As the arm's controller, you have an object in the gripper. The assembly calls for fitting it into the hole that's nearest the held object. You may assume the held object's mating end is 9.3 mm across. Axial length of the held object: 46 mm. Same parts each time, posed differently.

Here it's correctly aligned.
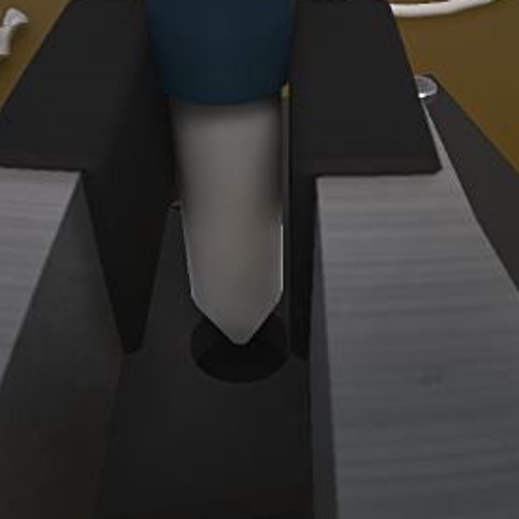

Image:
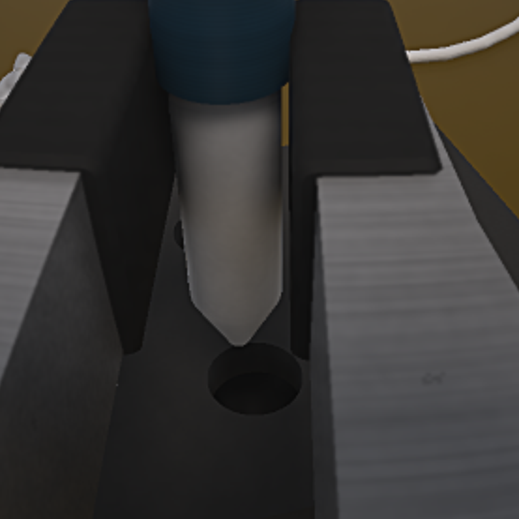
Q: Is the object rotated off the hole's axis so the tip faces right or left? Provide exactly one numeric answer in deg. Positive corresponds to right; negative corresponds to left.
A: 0
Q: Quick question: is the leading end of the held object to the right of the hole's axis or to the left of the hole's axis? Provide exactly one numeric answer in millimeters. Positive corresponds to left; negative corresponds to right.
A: 1.5
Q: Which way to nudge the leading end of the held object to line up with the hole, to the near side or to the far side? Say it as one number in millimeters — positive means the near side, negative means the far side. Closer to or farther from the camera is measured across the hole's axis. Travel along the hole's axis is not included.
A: -0.6
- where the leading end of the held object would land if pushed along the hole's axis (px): [241, 382]

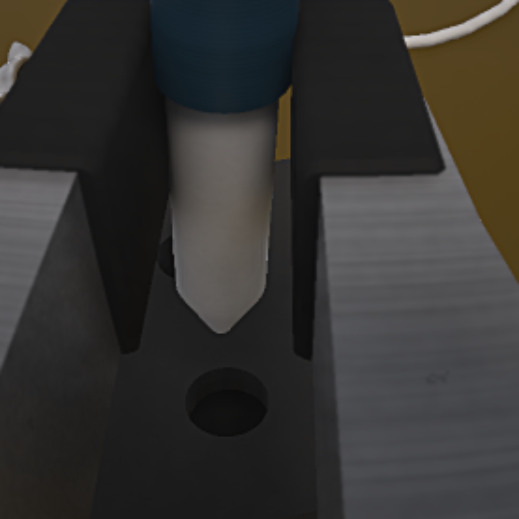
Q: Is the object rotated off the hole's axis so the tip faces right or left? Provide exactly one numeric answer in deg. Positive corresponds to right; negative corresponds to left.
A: -3
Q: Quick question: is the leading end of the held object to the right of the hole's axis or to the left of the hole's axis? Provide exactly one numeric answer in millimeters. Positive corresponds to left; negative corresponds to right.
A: -0.3
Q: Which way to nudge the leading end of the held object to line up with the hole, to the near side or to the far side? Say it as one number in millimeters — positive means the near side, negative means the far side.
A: -1.5
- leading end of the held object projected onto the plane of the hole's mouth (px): [230, 410]

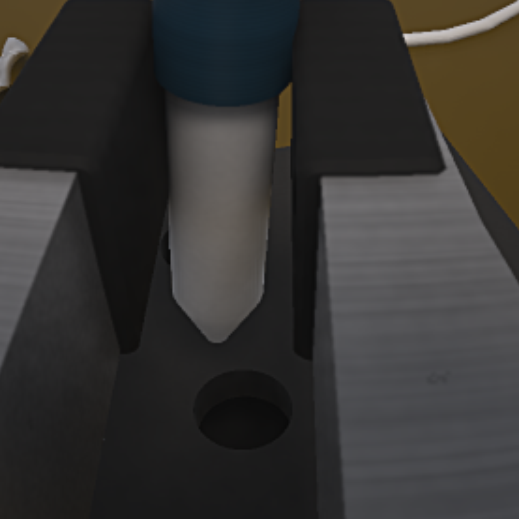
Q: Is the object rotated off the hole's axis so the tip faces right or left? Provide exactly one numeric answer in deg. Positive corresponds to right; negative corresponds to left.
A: -4
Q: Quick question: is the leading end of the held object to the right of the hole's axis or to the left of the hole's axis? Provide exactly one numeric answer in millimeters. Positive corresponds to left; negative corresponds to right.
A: 2.1
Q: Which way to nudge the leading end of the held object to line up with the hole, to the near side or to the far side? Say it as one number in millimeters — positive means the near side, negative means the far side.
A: 4.8
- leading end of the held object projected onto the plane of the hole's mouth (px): [221, 376]

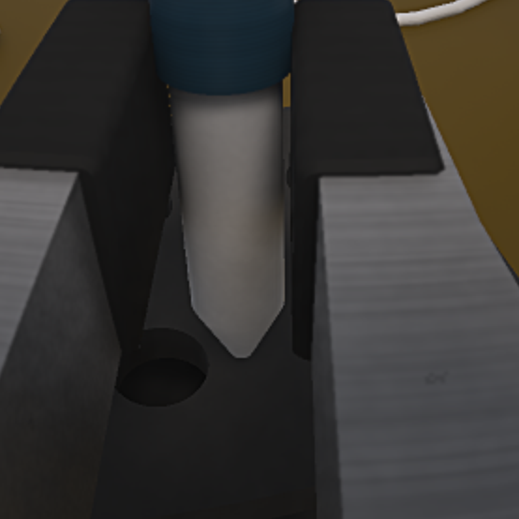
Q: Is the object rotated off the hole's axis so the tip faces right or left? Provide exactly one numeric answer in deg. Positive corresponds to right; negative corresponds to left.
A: 0
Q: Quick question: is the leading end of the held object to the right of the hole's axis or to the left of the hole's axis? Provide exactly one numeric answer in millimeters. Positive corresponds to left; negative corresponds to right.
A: -9.3
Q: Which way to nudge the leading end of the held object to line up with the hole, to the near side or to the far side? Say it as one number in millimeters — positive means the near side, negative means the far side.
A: -2.0
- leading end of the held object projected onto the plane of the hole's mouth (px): [243, 370]

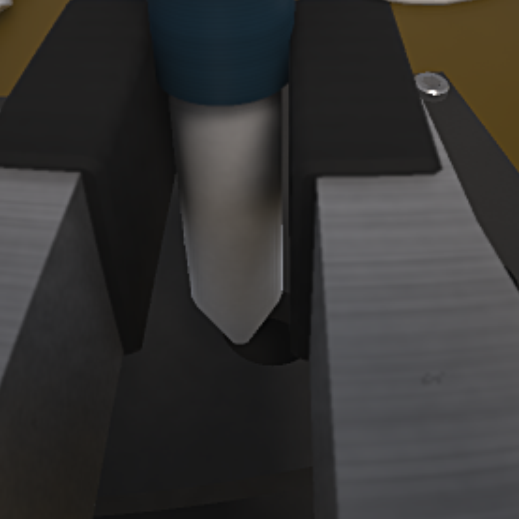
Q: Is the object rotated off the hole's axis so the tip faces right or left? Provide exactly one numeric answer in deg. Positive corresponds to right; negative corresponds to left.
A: 7
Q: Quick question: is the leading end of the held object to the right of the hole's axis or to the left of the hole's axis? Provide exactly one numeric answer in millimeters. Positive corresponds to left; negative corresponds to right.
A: 3.1
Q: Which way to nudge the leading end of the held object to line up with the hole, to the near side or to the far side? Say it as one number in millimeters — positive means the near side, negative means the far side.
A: -4.3
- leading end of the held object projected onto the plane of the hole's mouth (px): [238, 351]

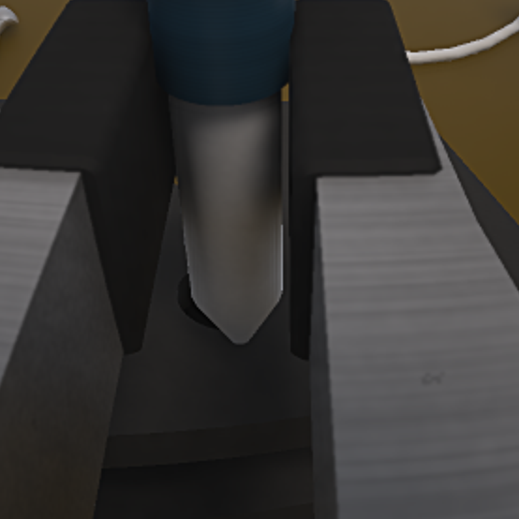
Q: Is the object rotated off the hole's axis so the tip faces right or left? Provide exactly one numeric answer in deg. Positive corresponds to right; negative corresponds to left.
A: 7
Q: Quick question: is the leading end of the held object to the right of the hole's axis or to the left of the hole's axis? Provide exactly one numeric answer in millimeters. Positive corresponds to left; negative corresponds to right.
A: -2.3
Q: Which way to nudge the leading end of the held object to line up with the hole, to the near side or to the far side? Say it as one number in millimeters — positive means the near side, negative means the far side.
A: -6.5
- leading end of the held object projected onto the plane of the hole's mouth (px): [239, 338]

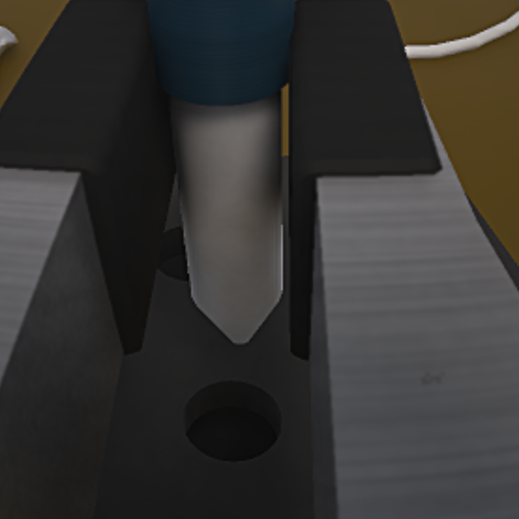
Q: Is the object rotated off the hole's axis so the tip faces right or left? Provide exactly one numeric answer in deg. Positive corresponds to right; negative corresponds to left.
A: 4
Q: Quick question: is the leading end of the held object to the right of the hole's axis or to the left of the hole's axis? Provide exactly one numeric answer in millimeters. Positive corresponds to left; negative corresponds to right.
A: -0.5
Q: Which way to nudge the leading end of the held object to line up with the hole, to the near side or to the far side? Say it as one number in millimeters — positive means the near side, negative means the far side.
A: 5.5
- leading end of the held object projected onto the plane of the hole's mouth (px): [238, 382]
